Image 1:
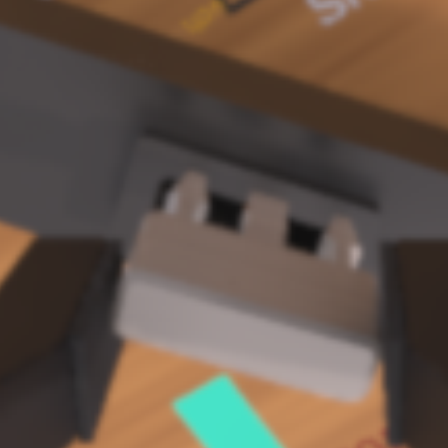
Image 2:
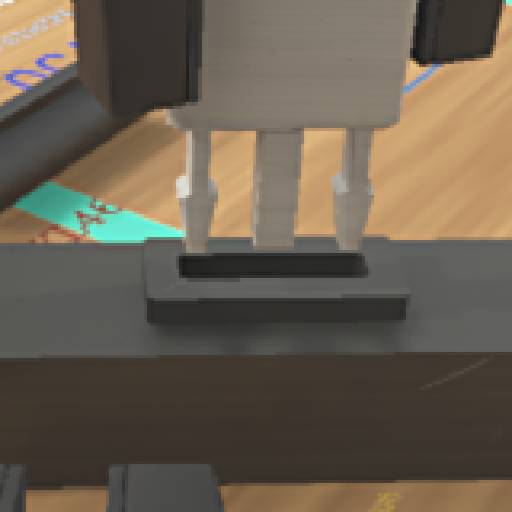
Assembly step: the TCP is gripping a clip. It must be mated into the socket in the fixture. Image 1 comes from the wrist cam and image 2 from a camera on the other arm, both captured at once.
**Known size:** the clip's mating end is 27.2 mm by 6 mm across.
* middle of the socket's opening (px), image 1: [244, 225]
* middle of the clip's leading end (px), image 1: [263, 214]
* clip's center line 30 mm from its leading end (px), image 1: [250, 307]
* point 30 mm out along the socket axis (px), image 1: [228, 315]
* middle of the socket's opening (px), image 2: [272, 265]
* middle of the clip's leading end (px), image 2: [270, 240]
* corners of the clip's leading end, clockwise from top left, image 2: [183, 231], [351, 227], [360, 249], [187, 253]
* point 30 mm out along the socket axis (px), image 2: [288, 79]
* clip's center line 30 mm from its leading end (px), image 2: [287, 41]
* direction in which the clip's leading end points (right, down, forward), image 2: [-0.02, 0.82, 0.57]
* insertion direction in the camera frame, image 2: [-0.02, 0.82, 0.57]
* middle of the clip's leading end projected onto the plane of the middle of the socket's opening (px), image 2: [266, 287]
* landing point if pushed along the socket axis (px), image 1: [266, 194]
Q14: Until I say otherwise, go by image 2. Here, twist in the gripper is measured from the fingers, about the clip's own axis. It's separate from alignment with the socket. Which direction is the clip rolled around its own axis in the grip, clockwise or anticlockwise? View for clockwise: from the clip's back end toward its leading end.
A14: clockwise
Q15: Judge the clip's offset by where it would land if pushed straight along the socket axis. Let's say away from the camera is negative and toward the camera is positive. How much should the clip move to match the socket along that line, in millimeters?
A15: -6.1 mm
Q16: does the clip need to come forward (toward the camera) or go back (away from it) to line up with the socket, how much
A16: back, 6.1 mm
